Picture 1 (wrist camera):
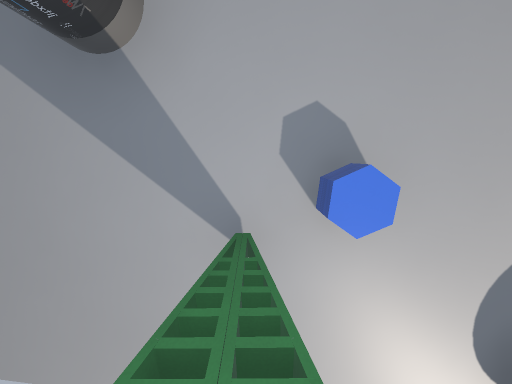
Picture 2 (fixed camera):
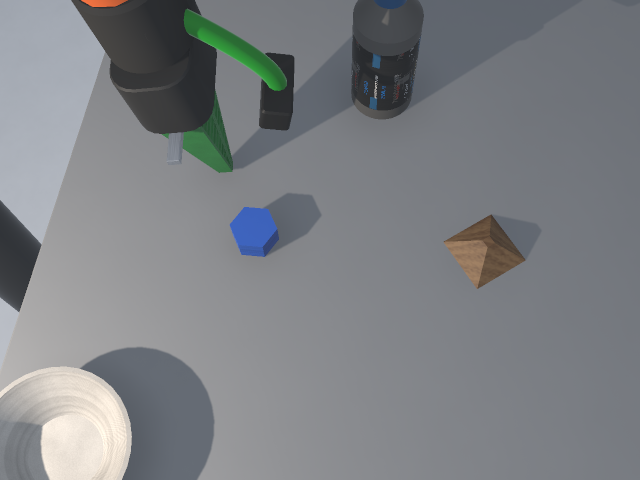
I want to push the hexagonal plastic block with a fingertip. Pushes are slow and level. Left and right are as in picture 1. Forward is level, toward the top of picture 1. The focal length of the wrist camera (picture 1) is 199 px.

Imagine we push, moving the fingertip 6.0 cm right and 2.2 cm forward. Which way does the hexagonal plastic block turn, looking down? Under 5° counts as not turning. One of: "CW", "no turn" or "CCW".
CCW
